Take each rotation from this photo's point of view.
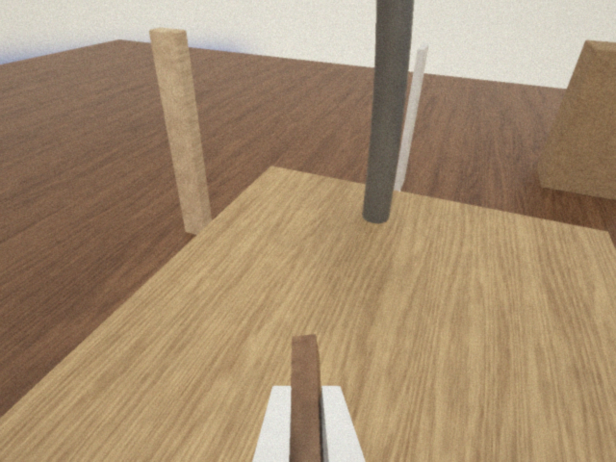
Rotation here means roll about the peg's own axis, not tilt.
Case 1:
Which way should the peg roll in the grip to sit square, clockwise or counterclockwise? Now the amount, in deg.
Clockwise, 9°

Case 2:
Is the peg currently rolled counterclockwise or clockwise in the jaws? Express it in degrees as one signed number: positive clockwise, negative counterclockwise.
-9
